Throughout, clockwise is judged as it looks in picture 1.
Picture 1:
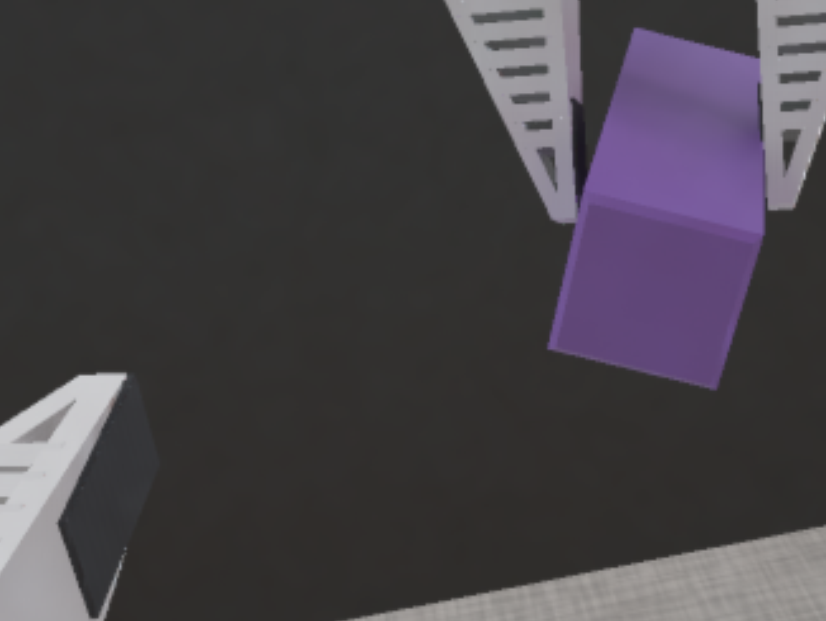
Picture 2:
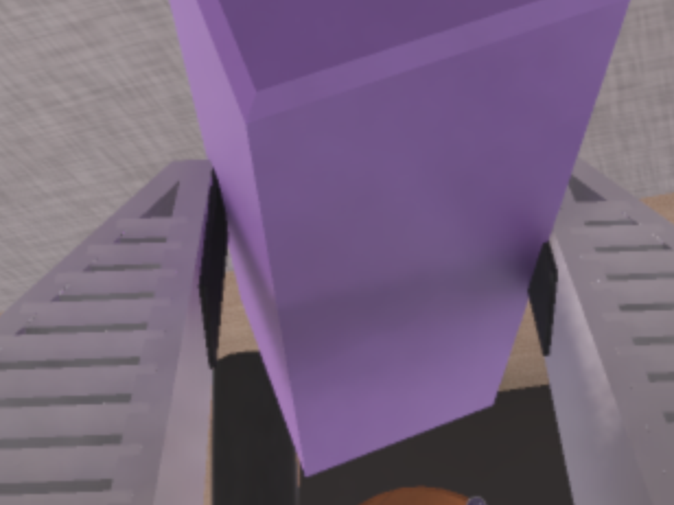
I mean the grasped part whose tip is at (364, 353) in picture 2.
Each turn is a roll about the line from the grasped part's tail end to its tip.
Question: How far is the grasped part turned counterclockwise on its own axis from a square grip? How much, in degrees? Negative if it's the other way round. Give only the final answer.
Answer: -19
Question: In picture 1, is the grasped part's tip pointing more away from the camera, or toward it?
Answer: Toward
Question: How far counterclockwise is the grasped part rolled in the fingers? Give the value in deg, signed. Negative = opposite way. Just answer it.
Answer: -19
